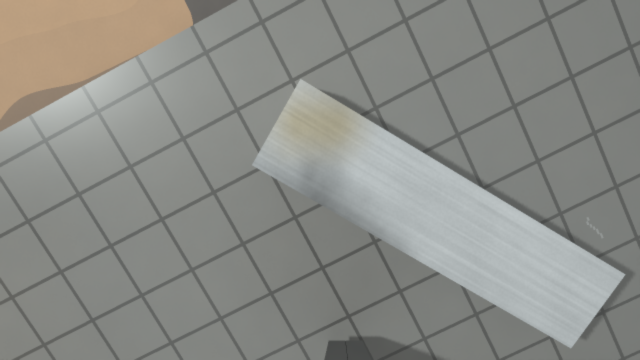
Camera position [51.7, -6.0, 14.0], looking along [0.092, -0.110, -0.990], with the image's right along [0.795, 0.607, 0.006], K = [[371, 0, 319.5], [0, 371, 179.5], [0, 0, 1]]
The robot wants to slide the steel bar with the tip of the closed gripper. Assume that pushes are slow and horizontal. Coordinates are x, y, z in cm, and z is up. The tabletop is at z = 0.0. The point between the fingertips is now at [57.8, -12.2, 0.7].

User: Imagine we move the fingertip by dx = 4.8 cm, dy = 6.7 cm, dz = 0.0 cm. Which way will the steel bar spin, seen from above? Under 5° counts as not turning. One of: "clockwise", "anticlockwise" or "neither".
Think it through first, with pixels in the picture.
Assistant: The push goes from [345, 350] to [552, 291].
In the picture, it goes mostly right.
The center of mass is at [436, 215].
The push's line passes below the center of mass.
Pushing right, below the center of mass, turns it counterclockwise.
Answer: anticlockwise
